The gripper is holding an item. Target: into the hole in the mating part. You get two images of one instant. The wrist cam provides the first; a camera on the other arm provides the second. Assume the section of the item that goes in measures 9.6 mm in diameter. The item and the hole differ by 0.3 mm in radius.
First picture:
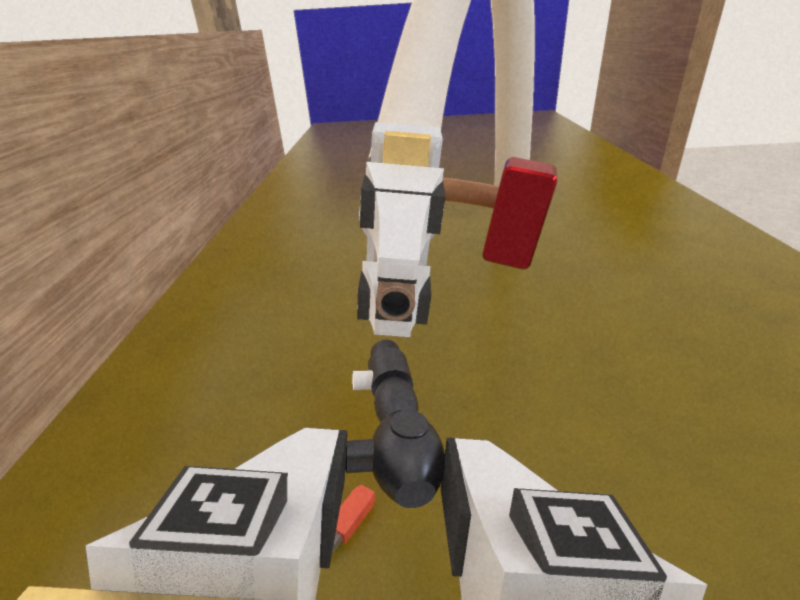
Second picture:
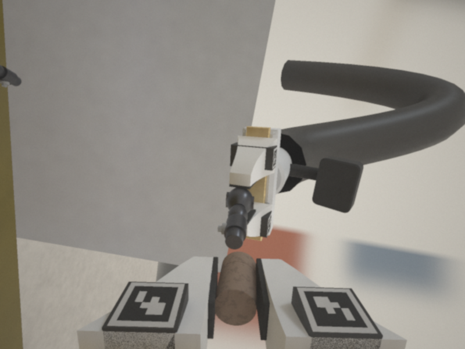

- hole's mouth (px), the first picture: (395, 304)
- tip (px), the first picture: (384, 351)
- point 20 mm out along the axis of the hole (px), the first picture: (394, 334)
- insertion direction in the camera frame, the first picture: [0.01, -0.48, 0.88]
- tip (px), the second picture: (233, 242)
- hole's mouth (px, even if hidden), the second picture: (239, 266)
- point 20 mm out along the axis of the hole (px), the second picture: (241, 242)
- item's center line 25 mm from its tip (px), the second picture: (237, 216)
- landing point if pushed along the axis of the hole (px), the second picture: (229, 270)
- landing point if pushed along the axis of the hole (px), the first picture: (387, 313)
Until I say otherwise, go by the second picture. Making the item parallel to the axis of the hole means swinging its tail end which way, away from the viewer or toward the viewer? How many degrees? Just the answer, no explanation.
10° away
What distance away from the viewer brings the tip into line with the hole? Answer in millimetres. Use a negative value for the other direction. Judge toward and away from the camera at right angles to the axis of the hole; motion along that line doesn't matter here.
-3
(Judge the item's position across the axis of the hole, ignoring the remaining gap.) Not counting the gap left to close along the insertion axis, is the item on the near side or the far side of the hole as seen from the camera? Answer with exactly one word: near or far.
far
